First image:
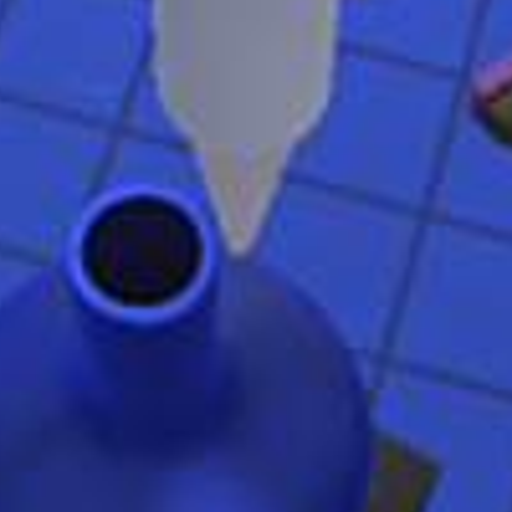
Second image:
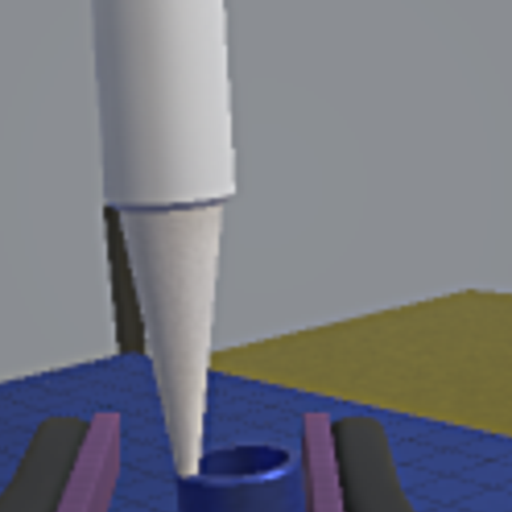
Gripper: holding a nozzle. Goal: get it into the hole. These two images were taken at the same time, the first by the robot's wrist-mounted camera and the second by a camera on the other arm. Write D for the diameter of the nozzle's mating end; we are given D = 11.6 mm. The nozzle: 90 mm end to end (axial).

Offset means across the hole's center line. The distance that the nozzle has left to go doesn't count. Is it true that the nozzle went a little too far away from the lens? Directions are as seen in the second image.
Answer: No
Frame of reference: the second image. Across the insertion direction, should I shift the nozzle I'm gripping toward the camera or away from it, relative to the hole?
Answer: I should shift it away from the camera.
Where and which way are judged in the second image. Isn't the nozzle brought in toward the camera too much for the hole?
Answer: Yes
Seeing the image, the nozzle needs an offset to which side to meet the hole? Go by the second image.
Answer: The right
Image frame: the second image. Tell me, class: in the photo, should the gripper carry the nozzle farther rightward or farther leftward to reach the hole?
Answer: It should carry it farther rightward.
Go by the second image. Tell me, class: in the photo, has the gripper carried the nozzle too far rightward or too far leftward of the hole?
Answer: It has carried it too far leftward.
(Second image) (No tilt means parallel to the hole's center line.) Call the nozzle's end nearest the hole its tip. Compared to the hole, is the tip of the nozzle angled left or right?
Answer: Left.
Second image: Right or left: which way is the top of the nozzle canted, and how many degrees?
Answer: Right, 2 degrees
